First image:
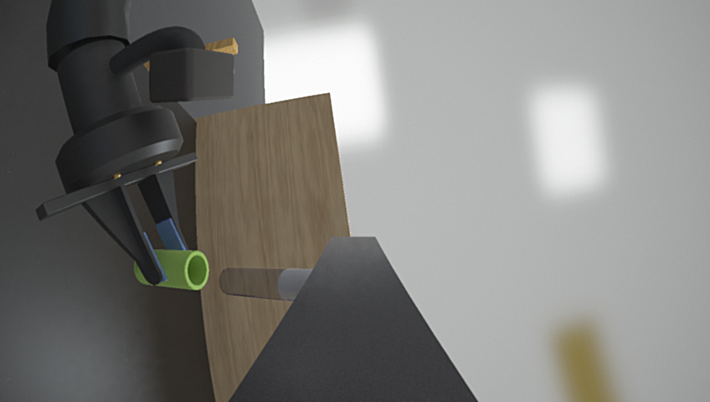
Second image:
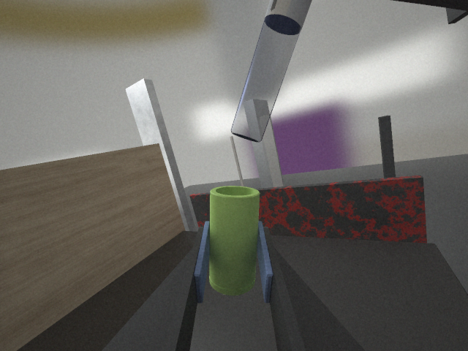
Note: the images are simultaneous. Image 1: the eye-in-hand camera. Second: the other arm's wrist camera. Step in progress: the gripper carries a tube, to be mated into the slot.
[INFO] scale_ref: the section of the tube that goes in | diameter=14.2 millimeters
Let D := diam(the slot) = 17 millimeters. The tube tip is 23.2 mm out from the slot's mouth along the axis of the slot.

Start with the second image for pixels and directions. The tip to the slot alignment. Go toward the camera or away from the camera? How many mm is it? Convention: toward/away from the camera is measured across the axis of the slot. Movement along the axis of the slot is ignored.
Toward, 3.3 mm
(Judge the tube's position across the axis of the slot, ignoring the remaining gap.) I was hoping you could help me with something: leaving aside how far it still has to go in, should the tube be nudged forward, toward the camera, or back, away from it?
forward
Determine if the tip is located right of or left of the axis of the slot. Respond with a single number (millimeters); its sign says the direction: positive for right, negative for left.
+3.8
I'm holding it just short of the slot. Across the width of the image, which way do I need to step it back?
To the left.
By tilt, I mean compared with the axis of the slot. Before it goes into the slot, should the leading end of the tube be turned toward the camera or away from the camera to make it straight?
toward
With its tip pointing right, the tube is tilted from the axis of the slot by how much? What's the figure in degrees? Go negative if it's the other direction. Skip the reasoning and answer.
-16.3
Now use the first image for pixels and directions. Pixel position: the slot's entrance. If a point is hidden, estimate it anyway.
[197, 270]
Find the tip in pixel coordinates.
[228, 281]
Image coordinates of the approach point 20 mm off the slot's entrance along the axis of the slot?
[226, 272]
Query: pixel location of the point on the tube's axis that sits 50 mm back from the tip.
[301, 285]
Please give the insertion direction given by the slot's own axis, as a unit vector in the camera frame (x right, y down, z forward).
[-0.97, 0.06, 0.25]
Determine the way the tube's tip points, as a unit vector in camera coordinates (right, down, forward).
[-0.84, 0.12, 0.53]
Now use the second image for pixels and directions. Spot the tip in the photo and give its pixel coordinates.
[245, 137]
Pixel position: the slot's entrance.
[234, 190]
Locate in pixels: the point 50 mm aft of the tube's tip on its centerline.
[289, 3]
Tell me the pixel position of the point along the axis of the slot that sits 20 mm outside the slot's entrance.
[236, 144]
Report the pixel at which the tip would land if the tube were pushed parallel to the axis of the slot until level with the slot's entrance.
[243, 189]
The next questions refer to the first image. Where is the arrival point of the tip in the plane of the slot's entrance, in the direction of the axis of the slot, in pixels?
[194, 278]
